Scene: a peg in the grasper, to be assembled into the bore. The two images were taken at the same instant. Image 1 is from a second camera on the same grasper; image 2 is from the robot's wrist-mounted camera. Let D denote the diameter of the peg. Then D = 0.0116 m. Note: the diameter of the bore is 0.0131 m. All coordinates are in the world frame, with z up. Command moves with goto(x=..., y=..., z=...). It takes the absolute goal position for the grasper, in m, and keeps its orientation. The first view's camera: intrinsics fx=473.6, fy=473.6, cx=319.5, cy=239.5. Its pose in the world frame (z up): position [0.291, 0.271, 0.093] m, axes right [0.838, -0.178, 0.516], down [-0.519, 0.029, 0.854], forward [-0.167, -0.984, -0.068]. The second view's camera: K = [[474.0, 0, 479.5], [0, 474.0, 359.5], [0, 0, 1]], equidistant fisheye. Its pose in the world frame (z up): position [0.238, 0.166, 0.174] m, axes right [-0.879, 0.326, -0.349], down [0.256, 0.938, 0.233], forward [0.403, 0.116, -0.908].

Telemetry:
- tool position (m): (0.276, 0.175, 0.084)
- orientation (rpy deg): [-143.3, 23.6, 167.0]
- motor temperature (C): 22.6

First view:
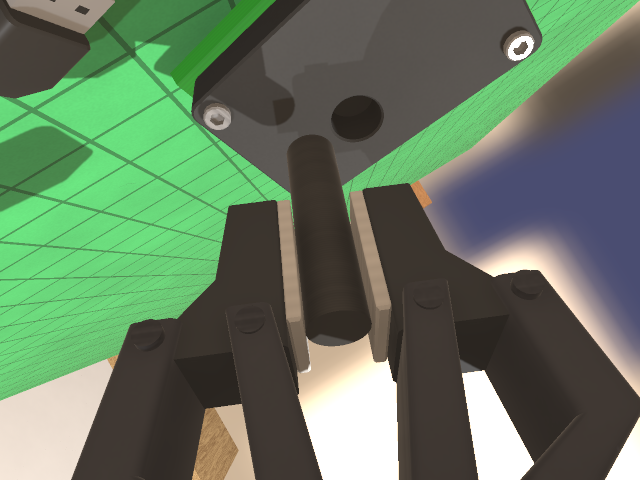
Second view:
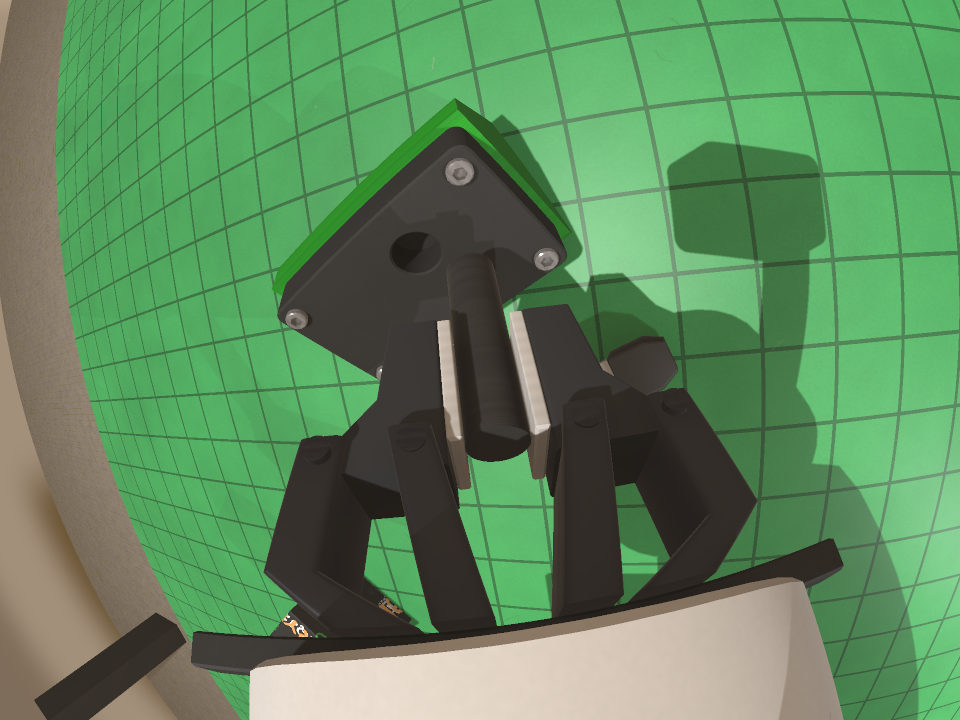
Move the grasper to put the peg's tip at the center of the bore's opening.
goto(x=0.290, y=0.165, z=0.081)
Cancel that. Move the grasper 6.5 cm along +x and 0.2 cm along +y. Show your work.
Now at (0.276, 0.175, 0.084)
Move by (0.065, 0.002, 0.000)
x: 0.276 + 0.065 = 0.341
y: 0.175 + 0.002 = 0.177
z: 0.084 + 0.000 = 0.084
So: goto(x=0.341, y=0.177, z=0.084)
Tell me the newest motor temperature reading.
22.6 C
